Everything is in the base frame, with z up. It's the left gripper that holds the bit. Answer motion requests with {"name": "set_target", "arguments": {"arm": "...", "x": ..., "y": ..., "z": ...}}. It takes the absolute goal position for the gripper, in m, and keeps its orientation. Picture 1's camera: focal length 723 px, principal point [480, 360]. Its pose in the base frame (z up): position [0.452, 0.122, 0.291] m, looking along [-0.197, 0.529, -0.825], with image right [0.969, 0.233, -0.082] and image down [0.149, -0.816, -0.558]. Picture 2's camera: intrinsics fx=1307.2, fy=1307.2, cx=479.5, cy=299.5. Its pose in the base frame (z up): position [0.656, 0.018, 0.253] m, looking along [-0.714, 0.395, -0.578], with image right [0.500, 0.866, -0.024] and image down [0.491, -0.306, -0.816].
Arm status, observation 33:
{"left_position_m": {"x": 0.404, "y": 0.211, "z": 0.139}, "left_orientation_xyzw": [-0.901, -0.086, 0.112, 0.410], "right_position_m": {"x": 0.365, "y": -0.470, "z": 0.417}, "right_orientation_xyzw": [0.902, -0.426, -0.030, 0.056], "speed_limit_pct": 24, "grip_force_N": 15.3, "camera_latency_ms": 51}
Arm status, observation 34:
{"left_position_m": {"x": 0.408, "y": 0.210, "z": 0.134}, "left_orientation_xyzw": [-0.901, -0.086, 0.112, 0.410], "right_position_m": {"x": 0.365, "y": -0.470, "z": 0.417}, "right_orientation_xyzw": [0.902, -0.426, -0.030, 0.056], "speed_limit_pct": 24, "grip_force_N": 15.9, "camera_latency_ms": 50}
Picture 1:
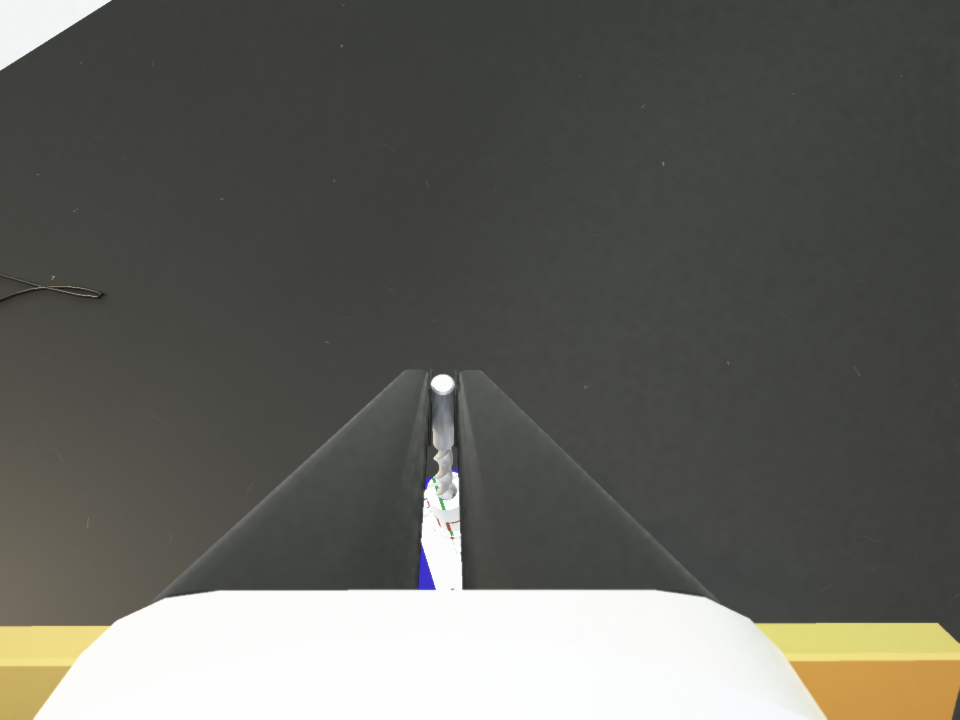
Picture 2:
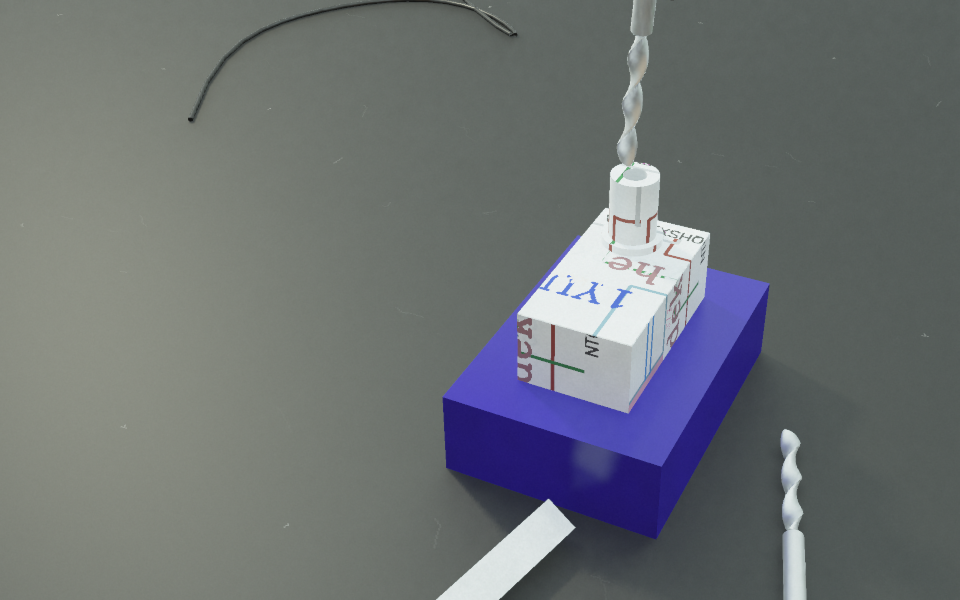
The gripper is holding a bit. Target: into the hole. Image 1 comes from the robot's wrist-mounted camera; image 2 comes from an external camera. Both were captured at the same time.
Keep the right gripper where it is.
{"name": "set_target", "arguments": {"arm": "right", "x": 0.365, "y": -0.470, "z": 0.417}}
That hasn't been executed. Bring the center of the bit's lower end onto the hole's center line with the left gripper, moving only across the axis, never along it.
{"name": "set_target", "arguments": {"arm": "left", "x": 0.407, "y": 0.214, "z": 0.134}}
